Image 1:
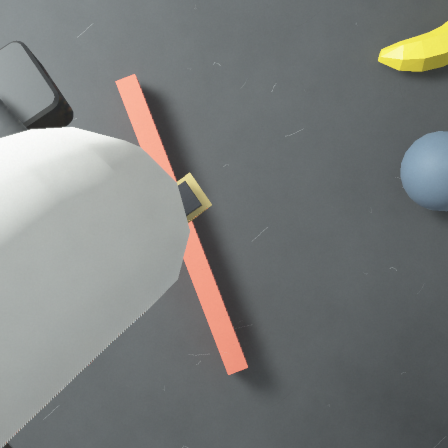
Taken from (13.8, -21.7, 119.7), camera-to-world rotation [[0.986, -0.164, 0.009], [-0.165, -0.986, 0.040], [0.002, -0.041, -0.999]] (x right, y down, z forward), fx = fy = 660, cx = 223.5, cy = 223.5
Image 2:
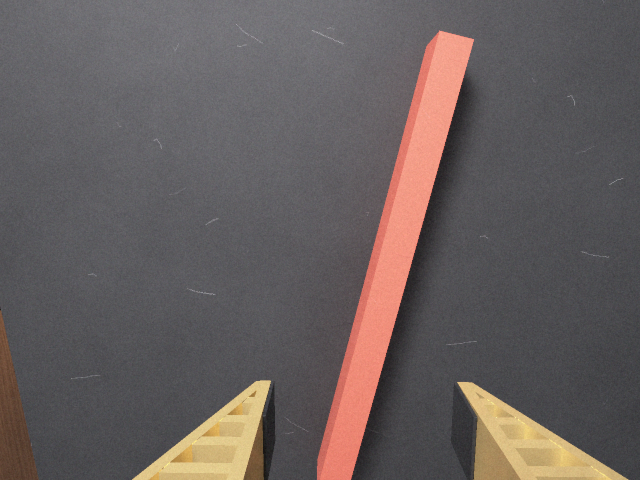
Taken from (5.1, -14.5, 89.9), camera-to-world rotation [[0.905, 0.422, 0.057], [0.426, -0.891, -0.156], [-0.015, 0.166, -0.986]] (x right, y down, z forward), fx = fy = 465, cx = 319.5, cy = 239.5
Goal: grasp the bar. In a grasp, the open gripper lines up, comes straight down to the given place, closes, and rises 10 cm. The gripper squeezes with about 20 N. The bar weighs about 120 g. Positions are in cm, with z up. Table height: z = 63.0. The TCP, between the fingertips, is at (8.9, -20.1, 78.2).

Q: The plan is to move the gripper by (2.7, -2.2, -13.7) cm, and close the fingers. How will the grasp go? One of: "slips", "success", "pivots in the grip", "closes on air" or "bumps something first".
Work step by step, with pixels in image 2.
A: Open fingertips: (327, 335) and (412, 335)
Their height above the table: 1.5 cm
Way in: clear.
The fingers overlap it by 1.5 cm from their tips.
Width at the pads: 2.1 cm
Once gripped, the pads press on it head-on.
Weight: about 120 g
Center of mass: (384, 278), 3.4 cm horizontally from the middle of where it's gripped
The pads can hold that.
Answer: success

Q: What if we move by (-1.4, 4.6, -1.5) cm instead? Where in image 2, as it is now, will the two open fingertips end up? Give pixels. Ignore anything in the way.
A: (300, 229) and (468, 229)

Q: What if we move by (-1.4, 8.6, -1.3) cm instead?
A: (362, 97) and (541, 96)

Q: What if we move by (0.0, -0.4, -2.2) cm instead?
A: (277, 385) and (427, 386)

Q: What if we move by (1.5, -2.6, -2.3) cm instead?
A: (291, 459) and (436, 460)

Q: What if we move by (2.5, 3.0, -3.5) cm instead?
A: (388, 313) and (530, 313)

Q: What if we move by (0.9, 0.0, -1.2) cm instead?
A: (307, 401) and (468, 402)

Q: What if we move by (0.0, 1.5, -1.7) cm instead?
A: (301, 339) and (461, 340)
